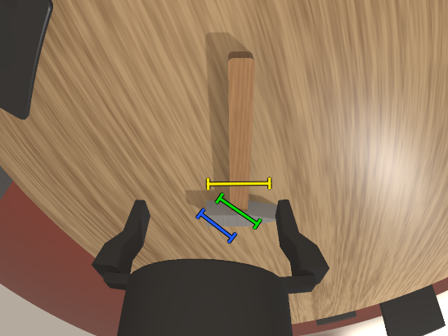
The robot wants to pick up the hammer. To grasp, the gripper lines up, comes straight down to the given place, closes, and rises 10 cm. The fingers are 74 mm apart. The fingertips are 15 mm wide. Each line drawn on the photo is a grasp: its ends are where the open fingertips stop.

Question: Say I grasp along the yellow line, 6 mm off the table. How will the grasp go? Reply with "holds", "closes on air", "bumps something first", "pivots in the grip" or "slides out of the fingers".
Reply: holds
